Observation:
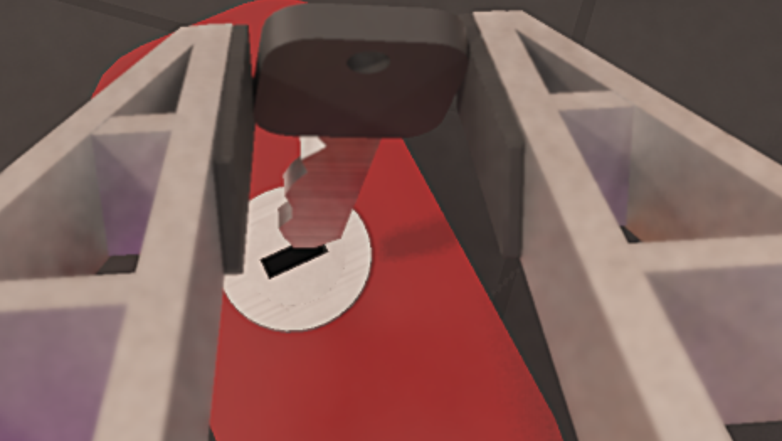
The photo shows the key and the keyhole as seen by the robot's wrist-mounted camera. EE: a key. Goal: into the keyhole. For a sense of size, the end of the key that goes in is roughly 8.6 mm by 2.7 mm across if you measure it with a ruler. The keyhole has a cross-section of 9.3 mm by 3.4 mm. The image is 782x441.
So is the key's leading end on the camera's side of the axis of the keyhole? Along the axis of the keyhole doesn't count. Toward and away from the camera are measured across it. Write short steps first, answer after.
Leading end at x=303, y=237, keyhole at x=294, y=255
Gap along the axis ≈ 17.0 mm
Pushed straight in, it lands at x=314, y=281
Its miss has a component of 30.0 px towards the camera
Scale that way ≈ 6.67 px/mm
Offset = 30.0 / 6.67 = 4.5 mm
Answer: Yes

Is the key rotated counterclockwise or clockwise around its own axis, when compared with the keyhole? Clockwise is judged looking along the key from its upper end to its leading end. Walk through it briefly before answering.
Across its leading end, its midline runs from x=293, y=237 to x=313, y=237
Matched to the keyhole, that would run from x=294, y=241 to x=312, y=234
So it's rolled about 22° clockwise
Answer: Clockwise

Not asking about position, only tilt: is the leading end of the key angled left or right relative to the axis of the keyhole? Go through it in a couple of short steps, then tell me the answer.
Leading end at x=303, y=237
50 mm back along its center line: x=372, y=28
If it were straight, that would be at x=253, y=33
The difference has a component of 116.3 px right
At about 11.19 px/mm, that's 116.3 / 11.19 = 10.4 mm
Its upper end leans asin(10.4 / 50) = 12° that way, so its leading end points left
Answer: Left

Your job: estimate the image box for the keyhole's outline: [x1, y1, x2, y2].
[259, 232, 329, 279]

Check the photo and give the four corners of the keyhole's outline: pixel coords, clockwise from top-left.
x=259, y=259, x=319, y=232, x=329, y=252, x=269, y=279

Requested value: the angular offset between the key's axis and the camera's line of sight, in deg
23

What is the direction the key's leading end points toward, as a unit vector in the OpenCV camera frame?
[-0.19, 0.46, 0.87]

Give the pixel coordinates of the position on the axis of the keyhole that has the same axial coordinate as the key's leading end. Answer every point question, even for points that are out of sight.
x=281, y=209
